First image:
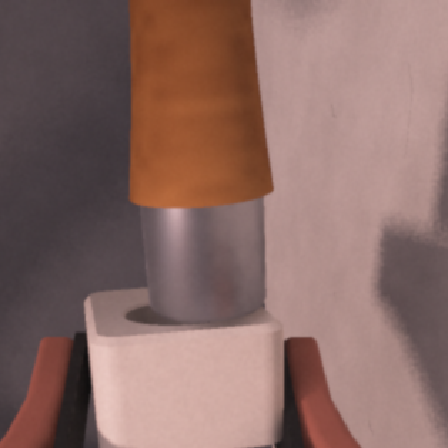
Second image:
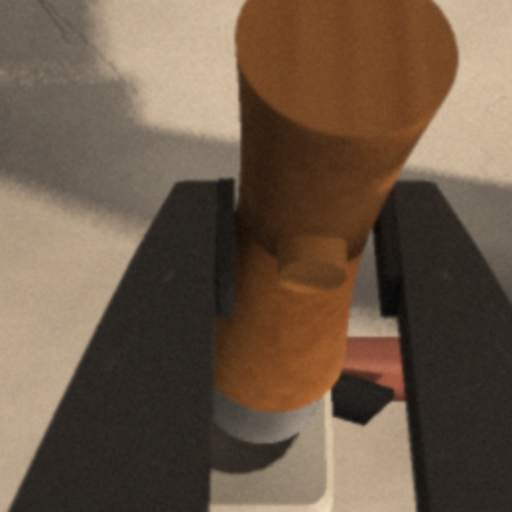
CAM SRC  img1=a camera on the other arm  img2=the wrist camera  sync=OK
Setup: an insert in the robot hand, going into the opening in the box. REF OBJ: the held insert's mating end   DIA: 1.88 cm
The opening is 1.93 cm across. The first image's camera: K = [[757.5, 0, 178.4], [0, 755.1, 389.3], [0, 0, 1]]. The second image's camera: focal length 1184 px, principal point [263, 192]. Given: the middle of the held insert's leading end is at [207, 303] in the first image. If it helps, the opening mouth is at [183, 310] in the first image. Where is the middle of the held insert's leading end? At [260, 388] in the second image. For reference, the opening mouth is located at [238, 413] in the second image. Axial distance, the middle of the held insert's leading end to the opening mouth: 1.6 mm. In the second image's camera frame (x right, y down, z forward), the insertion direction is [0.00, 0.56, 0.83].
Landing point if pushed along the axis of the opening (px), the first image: [208, 313]
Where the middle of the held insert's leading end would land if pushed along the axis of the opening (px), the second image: [260, 392]
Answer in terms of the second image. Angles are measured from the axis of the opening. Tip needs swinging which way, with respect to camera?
Toward the camera.
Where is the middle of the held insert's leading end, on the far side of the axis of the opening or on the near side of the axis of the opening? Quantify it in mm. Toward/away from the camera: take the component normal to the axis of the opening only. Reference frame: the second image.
3.5 mm to the far side
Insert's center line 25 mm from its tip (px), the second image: [277, 319]
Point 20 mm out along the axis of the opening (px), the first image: [176, 185]
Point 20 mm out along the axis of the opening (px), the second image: [235, 357]
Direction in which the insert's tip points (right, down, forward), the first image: [0.07, 0.90, 0.42]
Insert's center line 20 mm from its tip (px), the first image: [200, 176]
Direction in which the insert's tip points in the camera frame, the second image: [-0.10, 0.53, 0.85]
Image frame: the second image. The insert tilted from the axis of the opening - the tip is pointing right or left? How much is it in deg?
6° left
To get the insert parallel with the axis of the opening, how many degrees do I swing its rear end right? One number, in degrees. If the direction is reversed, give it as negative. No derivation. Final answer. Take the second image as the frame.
-6
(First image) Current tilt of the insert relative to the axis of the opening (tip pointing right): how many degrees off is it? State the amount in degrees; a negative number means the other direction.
1
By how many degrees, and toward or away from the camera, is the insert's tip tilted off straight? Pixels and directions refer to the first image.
6 degrees, away from the camera.
